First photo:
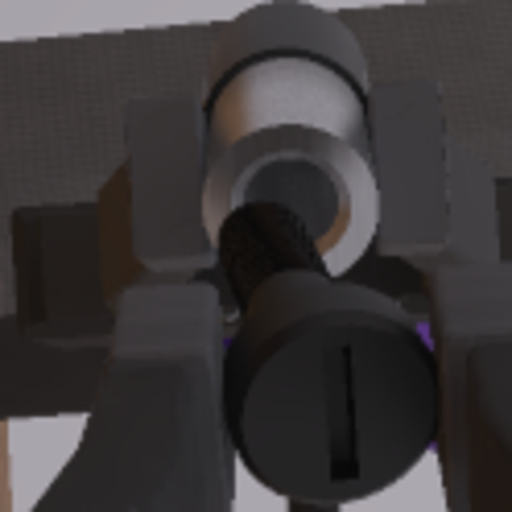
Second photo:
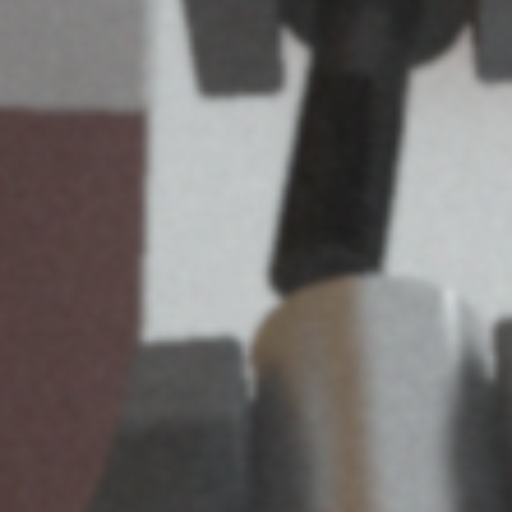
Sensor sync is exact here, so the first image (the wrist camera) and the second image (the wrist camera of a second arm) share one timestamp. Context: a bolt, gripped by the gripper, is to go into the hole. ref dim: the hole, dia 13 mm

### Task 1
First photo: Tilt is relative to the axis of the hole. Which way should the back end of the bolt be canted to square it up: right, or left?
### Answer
It should be canted left.

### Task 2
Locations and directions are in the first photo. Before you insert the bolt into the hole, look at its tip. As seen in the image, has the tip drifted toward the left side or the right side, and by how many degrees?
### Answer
The left side, 9.7 degrees

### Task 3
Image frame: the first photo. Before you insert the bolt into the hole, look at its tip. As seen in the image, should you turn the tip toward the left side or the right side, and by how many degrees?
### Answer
The right side, 9.7 degrees

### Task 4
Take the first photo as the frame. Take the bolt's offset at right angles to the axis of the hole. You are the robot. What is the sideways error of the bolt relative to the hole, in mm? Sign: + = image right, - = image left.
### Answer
-4.0 mm

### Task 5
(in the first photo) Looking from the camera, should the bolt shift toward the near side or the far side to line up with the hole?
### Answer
Near side
